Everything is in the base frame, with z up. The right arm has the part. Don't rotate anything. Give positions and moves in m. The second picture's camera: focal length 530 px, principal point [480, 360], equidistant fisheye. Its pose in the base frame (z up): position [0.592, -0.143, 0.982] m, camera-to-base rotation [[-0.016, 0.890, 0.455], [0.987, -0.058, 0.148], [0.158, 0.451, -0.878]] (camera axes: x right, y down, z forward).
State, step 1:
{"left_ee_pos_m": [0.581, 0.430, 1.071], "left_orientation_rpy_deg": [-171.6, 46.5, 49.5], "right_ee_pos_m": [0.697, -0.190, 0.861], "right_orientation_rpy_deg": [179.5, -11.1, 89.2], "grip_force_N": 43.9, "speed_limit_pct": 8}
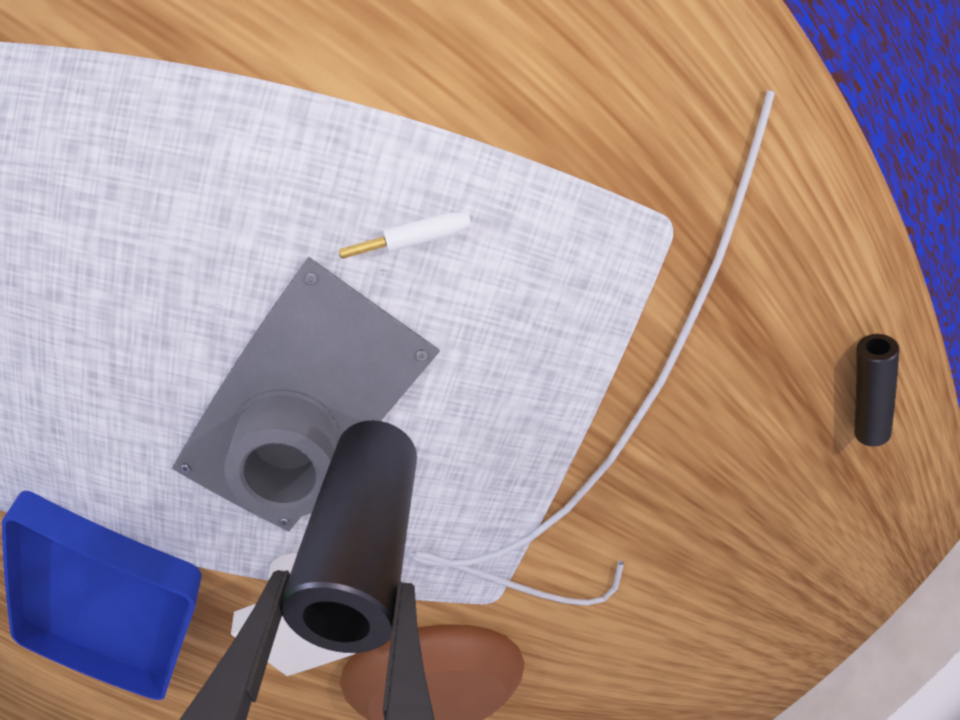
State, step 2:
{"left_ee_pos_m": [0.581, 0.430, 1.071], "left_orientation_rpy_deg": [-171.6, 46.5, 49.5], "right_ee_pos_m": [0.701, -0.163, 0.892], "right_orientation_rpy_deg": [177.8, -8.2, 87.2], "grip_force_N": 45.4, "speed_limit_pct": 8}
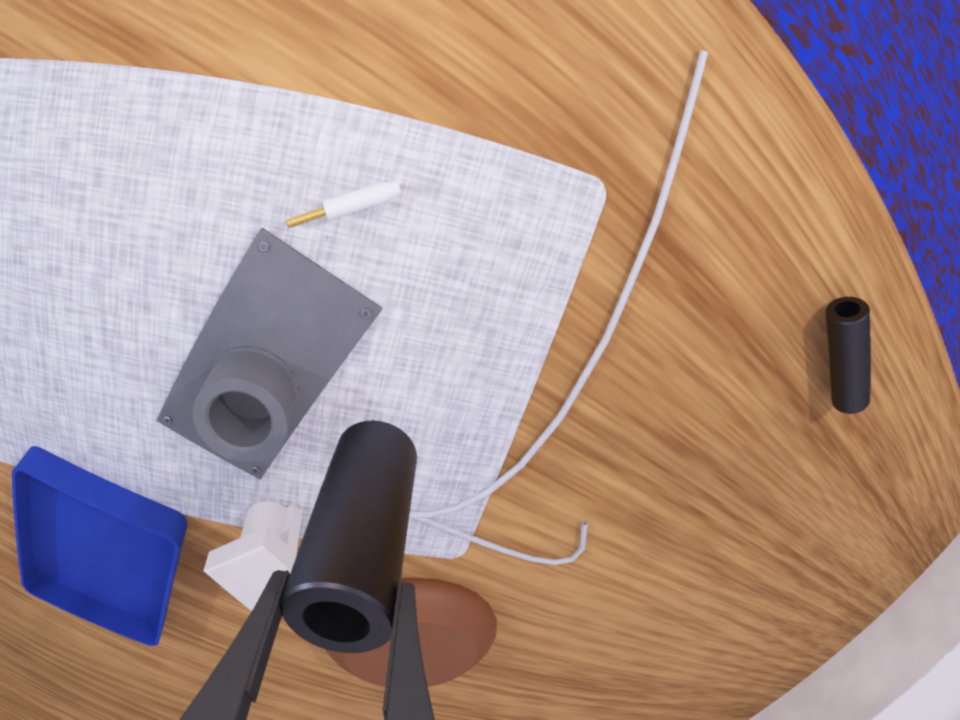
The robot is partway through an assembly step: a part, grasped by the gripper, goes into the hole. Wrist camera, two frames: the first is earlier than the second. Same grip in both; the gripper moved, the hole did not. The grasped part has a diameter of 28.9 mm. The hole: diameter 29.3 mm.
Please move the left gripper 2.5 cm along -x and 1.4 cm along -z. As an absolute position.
[0.556, 0.430, 1.057]

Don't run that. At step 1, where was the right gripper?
[0.697, -0.190, 0.861]
